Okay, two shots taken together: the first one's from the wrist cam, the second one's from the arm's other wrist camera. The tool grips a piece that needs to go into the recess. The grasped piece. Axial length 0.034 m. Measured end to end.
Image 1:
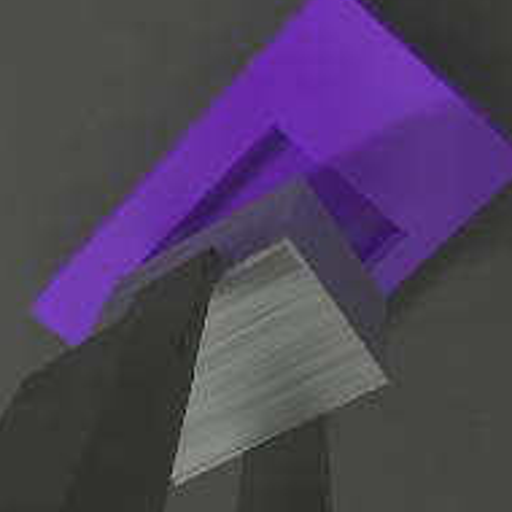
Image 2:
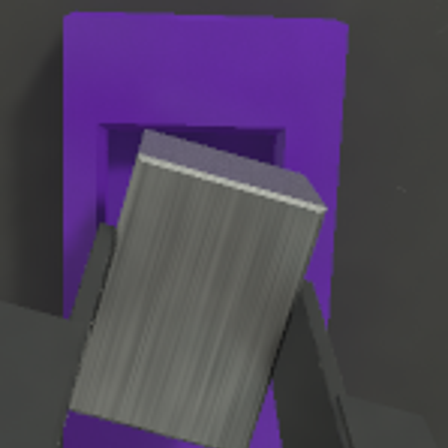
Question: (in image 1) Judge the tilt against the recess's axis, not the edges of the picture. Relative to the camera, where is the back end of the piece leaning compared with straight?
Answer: Away from the camera
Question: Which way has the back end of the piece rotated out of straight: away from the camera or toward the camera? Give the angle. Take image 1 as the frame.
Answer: Away from the camera, 2.2°
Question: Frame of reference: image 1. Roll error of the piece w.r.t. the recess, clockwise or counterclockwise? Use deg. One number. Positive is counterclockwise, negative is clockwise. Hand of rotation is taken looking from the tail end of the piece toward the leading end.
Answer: -14.6
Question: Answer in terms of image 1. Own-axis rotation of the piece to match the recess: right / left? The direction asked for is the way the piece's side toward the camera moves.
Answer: Left
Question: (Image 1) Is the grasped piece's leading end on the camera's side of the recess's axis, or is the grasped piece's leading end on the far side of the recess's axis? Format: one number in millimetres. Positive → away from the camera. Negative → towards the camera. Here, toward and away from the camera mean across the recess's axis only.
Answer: 1
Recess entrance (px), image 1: (262, 258)
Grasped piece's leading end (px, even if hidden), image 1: (251, 284)
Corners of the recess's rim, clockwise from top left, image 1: (277, 130), (396, 235), (249, 374), (133, 280)
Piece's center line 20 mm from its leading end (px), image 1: (239, 331)
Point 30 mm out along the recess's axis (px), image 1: (251, 319)
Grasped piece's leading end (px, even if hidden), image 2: (191, 260)
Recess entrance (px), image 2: (187, 247)
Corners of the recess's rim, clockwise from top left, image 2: (105, 131), (277, 136), (265, 356), (103, 351)
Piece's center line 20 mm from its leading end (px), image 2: (192, 288)
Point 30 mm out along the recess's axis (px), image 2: (187, 293)
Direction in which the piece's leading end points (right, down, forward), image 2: [-0.01, -0.16, 0.99]
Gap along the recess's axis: 13 mm
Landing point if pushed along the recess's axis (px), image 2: (191, 241)
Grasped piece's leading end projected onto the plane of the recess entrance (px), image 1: (256, 260)
